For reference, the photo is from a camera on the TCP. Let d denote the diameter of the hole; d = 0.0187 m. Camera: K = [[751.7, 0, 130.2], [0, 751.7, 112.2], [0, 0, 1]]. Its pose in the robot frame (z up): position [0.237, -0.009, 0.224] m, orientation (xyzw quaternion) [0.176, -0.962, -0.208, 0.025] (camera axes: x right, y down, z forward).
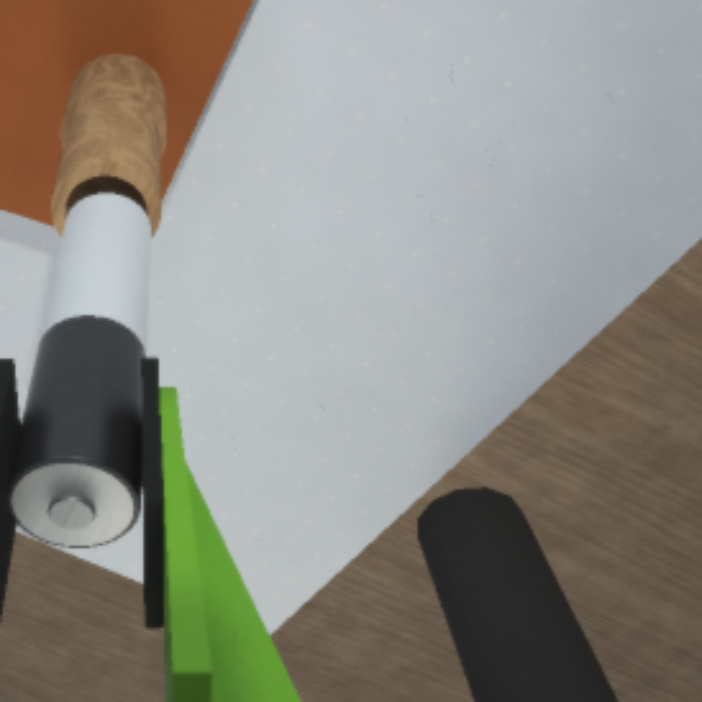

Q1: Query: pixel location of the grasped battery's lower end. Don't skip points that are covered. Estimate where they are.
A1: (108, 229)
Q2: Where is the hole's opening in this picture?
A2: (106, 212)
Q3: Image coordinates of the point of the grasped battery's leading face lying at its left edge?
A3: (65, 224)
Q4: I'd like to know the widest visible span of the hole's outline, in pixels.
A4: 82 px
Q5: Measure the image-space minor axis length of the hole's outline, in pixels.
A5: 70 px
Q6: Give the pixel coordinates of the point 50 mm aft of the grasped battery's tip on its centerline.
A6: (84, 417)
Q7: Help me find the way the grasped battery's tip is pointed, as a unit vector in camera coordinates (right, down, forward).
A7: [0.05, -0.43, 0.90]
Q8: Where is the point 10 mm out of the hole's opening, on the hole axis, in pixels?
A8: (103, 236)
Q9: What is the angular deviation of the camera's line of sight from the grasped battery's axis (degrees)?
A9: 35°
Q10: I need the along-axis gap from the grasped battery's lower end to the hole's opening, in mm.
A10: 10 mm
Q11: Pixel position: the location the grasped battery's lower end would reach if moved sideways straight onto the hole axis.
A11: (103, 237)
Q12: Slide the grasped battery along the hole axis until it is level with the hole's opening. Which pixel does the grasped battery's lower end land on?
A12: (110, 203)
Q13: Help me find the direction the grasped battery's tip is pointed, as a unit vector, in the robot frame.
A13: [-0.01, -0.03, -1.00]
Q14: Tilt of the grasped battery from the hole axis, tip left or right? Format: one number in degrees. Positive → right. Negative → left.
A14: +1
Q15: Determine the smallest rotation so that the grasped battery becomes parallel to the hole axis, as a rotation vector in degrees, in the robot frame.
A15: [2, -1, 0]
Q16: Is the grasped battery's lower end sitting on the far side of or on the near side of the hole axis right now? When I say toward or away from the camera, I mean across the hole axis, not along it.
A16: near side
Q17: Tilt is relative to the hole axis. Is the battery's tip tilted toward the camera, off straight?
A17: Yes.
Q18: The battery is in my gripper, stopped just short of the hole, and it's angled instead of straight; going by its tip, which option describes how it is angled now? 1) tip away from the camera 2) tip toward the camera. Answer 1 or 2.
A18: 2
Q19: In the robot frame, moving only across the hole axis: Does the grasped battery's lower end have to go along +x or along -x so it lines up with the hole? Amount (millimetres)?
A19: 0 mm
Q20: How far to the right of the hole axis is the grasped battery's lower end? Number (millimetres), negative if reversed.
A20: +1
